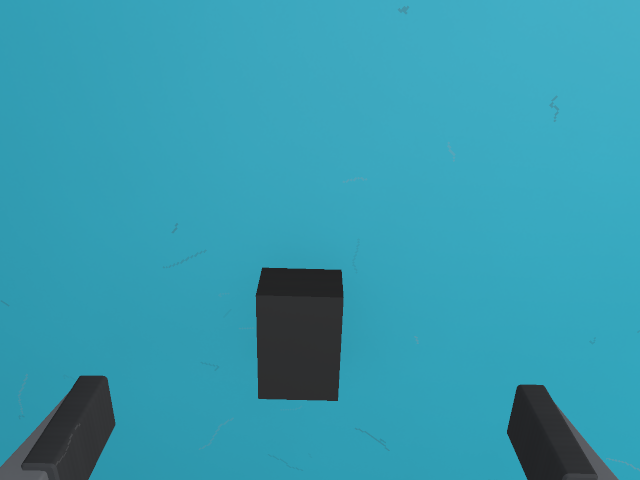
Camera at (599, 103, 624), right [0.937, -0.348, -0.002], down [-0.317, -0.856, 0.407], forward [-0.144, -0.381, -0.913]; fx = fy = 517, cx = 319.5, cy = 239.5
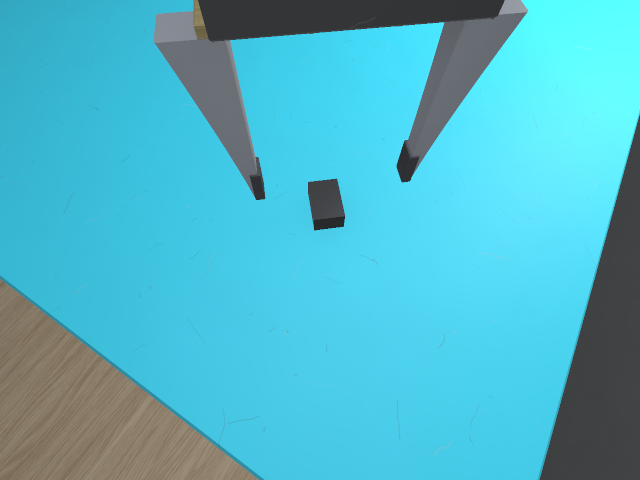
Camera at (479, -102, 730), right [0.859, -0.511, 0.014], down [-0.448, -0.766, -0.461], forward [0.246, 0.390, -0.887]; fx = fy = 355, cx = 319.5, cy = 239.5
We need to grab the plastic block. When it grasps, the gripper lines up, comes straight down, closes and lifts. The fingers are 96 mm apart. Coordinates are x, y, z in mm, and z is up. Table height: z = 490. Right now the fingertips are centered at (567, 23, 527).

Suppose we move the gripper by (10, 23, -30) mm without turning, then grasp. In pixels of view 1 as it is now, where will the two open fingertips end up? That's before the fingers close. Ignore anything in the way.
(142, 254) and (491, 262)

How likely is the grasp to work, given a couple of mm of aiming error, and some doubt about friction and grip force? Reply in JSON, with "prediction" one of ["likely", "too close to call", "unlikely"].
{"prediction": "unlikely"}

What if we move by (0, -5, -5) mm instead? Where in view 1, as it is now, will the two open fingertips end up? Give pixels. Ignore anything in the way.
(130, 402) and (508, 410)
